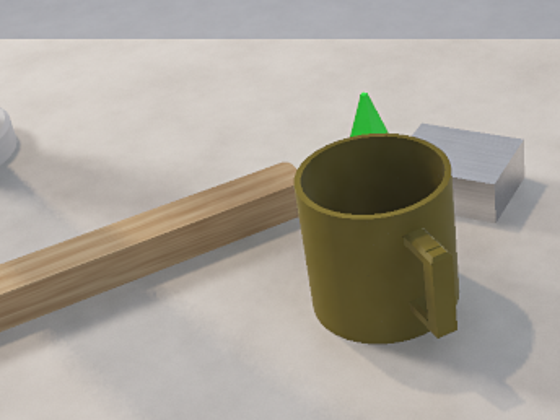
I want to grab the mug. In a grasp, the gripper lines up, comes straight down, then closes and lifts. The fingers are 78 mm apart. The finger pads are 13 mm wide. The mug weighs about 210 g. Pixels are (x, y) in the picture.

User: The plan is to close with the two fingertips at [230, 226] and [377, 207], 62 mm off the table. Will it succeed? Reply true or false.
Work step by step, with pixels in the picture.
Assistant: Way in: clear.
The fingers overlap it by 20 mm from their tips.
Width at the pads: 3 mm
Once gripped, the pads press on it head-on.
Weight: about 210 g
Center of mass: [385, 252], 42 mm horizontally from the middle of where it's gripped
The pads can hold that.
Answer: true
